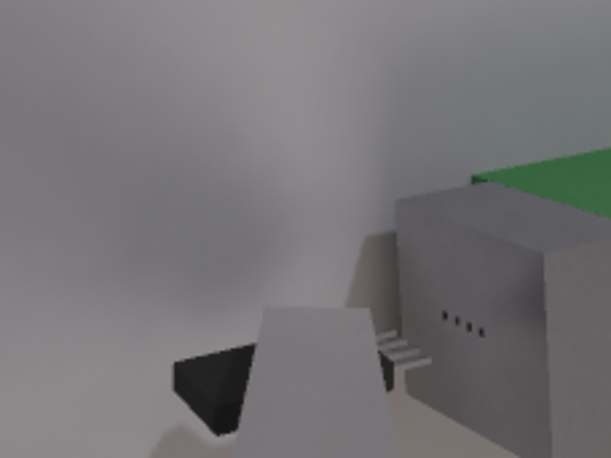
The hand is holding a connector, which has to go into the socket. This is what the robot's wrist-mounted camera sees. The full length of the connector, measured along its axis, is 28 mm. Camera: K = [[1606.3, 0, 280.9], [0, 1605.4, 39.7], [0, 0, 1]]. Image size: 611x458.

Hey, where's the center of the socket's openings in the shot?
[462, 324]
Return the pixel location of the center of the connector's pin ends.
[411, 344]
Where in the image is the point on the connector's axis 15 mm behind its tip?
[297, 373]
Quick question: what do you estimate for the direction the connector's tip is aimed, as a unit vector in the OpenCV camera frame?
[0.89, -0.13, 0.45]
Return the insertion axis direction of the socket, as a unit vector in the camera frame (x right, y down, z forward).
[0.89, -0.13, 0.45]
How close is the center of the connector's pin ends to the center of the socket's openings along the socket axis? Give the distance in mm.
7 mm
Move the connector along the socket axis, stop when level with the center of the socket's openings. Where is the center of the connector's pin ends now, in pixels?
[463, 332]
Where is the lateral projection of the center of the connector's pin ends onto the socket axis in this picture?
[411, 337]
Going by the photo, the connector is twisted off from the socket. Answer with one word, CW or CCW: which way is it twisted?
CW
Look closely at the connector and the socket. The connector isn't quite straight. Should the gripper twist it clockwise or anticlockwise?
anticlockwise
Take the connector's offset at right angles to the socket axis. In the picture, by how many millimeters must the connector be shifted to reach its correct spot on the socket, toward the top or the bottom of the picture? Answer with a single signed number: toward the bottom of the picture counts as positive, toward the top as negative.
-1 mm
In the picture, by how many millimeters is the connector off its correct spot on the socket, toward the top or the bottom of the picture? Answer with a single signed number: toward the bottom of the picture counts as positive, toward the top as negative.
+1 mm
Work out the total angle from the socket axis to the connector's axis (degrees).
0.0
